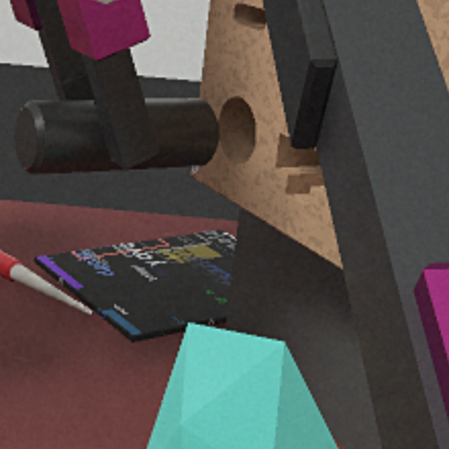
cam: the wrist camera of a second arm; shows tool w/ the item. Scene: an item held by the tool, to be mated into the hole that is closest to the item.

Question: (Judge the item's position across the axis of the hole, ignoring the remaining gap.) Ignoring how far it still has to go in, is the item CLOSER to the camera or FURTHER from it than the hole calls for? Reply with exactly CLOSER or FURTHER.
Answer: FURTHER
